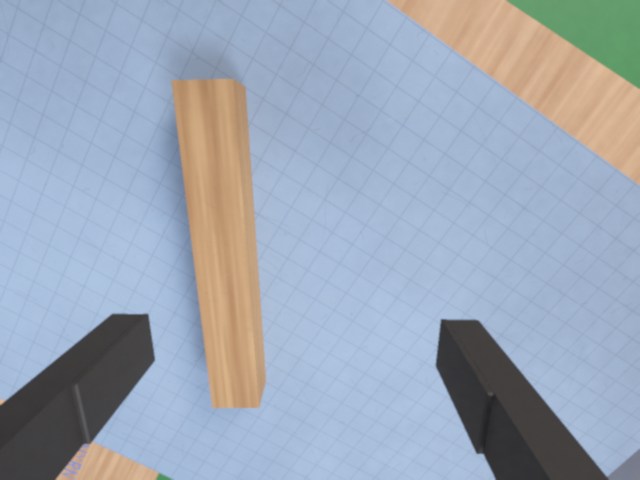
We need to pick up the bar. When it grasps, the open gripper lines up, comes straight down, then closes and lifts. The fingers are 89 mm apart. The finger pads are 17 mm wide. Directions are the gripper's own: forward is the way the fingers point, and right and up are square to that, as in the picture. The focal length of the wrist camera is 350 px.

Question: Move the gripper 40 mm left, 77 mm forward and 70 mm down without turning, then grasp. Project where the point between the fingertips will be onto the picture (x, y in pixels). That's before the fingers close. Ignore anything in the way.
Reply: (239, 371)

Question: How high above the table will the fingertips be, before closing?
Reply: 6 mm

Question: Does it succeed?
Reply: Yes.
